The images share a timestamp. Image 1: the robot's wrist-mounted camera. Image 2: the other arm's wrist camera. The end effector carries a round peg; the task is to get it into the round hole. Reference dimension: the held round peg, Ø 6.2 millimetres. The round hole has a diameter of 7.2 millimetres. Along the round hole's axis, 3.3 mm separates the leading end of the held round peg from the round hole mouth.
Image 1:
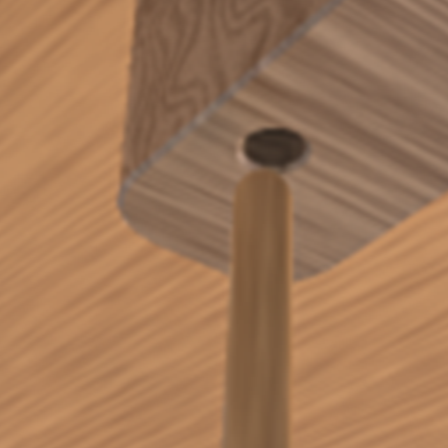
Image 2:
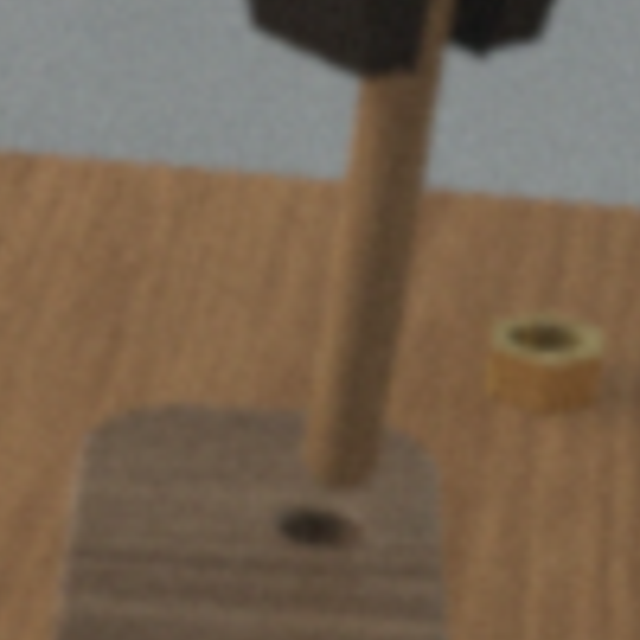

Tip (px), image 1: [263, 176]
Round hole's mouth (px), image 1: [273, 151]
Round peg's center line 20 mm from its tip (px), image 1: [259, 338]
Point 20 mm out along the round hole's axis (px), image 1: [278, 315]
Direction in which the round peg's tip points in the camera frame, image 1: [0.02, -0.65, 0.76]
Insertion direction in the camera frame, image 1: [-0.01, -0.71, 0.71]
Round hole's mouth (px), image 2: [322, 525]
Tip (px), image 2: [336, 485]
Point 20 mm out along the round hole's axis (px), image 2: [338, 301]
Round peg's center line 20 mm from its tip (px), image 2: [371, 265]
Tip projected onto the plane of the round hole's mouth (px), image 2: [334, 521]
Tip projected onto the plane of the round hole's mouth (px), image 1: [262, 152]

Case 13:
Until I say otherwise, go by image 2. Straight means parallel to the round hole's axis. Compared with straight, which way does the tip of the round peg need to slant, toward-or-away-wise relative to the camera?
Toward the camera

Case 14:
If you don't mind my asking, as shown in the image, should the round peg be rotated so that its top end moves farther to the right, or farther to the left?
Its top end should move 4° farther to the left.

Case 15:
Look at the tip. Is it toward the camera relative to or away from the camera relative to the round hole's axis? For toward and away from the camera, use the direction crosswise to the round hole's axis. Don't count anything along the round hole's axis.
Away

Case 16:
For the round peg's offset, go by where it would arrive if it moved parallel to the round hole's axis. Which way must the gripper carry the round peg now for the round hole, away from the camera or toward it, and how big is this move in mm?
Toward the camera, 1 mm.
